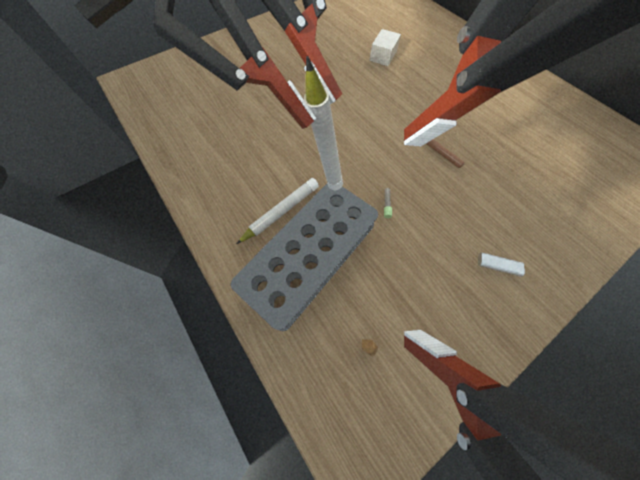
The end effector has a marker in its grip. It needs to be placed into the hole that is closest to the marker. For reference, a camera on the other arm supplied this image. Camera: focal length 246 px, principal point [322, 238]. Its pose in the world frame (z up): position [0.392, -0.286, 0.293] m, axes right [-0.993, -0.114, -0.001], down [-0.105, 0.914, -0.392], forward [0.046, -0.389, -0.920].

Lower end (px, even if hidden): [335, 184]
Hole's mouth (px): [336, 200]
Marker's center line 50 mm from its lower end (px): [329, 155]
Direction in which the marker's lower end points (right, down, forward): [0.16, 0.28, 0.95]
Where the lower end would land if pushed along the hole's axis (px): [334, 202]
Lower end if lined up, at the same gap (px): [338, 181]
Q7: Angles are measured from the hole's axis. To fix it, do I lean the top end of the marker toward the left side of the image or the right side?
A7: Right side
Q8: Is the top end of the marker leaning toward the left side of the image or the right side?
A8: Left side
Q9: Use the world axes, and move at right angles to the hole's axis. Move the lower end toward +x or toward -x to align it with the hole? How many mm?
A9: -x, 2.8 mm
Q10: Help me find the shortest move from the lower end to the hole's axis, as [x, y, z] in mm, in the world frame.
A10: [-2.8, -3.5, 0.0]
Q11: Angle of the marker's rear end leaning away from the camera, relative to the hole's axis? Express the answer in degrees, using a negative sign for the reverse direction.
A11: -8
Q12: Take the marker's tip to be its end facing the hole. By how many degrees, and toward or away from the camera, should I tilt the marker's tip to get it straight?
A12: 8 degrees, toward the camera.
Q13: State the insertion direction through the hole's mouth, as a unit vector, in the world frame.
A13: [0.00, 0.00, -1.00]
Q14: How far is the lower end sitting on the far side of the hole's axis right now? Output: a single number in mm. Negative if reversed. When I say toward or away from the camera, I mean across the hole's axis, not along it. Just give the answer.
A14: -3.4
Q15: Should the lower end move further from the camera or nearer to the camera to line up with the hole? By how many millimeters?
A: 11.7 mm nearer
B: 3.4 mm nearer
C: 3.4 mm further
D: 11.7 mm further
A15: C
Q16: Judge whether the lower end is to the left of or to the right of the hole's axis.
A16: Left
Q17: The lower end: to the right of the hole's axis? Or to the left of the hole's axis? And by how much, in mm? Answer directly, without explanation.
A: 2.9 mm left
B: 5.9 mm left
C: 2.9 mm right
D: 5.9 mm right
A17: A
